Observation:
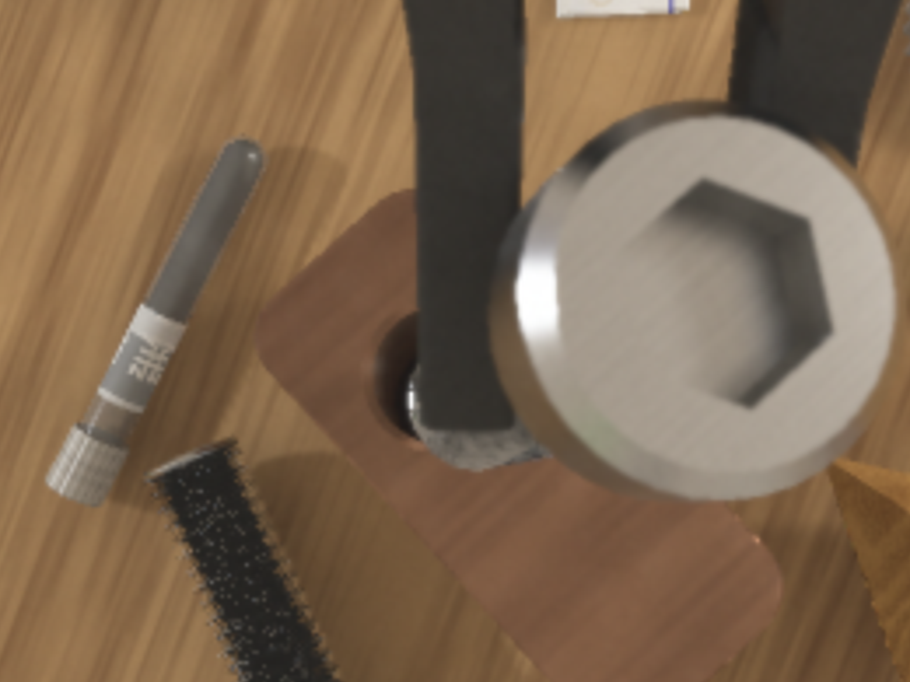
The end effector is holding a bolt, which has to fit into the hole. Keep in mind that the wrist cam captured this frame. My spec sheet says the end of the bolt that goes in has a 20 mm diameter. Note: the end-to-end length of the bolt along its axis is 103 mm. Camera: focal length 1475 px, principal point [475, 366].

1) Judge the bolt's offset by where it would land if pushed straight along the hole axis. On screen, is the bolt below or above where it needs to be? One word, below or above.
below
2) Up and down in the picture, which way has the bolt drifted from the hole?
Down
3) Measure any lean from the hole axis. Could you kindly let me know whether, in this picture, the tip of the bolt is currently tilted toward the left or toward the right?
The tip is tilted toward the left.
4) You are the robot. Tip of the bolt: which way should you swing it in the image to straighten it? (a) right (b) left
a
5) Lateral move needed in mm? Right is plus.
-5 mm
